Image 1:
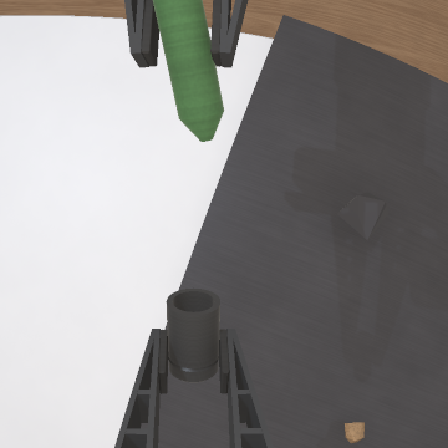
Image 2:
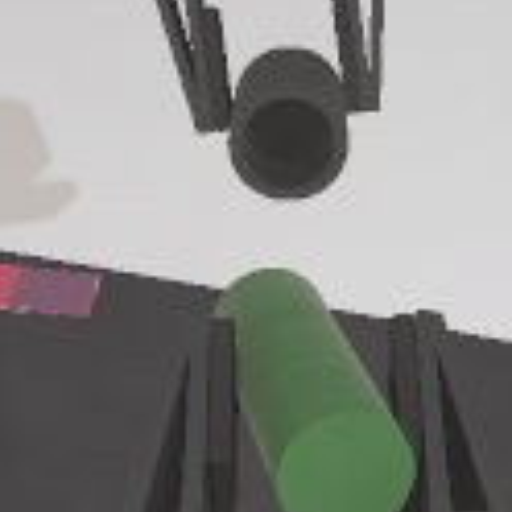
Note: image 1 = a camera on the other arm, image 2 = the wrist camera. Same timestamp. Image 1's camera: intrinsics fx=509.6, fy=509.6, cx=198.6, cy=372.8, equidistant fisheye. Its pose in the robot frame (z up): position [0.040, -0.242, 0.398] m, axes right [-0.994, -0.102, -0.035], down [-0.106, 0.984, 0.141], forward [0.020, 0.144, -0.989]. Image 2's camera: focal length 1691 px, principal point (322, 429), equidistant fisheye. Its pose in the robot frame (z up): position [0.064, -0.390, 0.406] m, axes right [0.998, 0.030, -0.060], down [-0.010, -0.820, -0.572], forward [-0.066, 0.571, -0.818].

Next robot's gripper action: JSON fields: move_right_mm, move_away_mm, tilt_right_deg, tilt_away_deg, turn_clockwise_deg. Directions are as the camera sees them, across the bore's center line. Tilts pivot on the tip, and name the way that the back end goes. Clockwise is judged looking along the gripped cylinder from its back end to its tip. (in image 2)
{"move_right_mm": 2.6, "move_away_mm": -4.1, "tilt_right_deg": -11, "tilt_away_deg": 1, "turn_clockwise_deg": 0}
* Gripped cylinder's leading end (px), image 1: (206, 140)
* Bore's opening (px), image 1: (193, 301)
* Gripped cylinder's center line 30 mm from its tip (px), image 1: (182, 23)
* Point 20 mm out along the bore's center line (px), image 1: (193, 234)
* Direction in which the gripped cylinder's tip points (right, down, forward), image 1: [0.19, 0.79, 0.59]
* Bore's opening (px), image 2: (288, 143)
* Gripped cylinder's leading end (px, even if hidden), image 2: (257, 298)
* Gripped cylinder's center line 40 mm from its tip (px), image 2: (343, 471)
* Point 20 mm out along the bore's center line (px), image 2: (287, 190)
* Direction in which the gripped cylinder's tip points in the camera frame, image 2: [-0.20, -0.41, 0.89]
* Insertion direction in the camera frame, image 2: [-0.01, -0.42, 0.91]
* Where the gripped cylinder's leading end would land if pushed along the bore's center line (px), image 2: (266, 174)
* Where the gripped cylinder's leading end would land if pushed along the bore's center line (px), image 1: (205, 294)
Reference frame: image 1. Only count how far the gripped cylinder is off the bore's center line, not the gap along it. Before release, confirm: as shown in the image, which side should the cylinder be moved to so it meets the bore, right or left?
Left
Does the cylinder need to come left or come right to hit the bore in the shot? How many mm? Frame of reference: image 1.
Left, 3.2 mm
